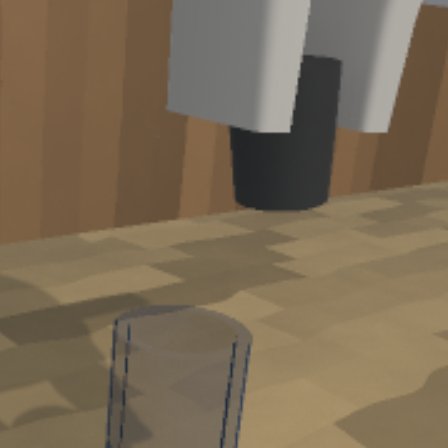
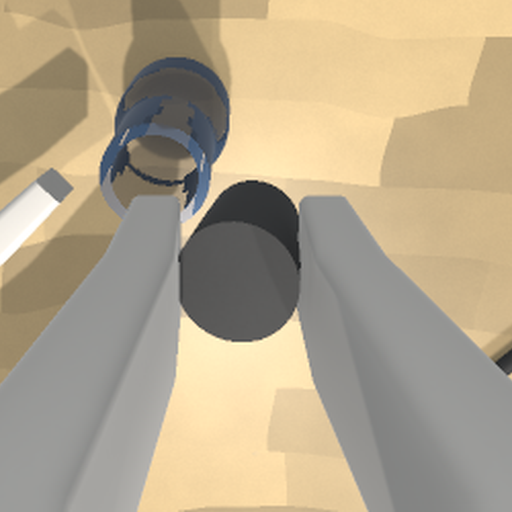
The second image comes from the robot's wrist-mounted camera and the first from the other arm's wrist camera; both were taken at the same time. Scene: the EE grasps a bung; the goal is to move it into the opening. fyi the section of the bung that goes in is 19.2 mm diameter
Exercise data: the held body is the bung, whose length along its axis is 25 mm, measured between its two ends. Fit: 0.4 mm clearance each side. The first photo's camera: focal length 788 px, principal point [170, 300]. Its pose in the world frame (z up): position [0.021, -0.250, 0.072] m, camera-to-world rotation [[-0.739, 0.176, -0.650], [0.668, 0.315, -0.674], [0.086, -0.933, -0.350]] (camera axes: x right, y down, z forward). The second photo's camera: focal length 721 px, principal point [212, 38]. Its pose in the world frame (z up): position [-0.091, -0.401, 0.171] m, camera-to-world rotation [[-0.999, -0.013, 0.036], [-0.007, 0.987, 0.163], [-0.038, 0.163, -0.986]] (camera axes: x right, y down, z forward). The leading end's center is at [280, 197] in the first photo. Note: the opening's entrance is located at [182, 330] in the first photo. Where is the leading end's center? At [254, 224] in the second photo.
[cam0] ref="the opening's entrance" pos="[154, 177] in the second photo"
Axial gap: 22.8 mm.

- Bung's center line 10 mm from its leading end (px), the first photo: [281, 145]
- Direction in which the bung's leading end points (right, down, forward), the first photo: [0.04, 0.91, 0.42]
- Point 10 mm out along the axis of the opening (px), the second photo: [148, 194]
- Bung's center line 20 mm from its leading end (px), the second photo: [240, 269]
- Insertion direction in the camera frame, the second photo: [0.04, -0.16, 0.99]
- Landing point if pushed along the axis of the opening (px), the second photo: [252, 182]
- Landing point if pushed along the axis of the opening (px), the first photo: [265, 308]
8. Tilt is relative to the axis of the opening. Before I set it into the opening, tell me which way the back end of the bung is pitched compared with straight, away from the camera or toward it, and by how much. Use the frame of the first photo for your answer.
Toward the camera by 5°
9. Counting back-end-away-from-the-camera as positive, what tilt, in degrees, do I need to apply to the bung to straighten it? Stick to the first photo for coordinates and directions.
5 degrees
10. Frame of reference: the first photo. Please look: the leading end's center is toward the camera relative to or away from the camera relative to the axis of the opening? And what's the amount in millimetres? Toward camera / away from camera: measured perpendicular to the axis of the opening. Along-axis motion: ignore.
Away, 16.1 mm
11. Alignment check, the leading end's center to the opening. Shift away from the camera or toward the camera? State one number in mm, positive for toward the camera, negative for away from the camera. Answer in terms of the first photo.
16.1
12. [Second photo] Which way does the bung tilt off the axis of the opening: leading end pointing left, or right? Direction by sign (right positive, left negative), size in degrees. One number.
8
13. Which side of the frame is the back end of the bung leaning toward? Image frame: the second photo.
Left
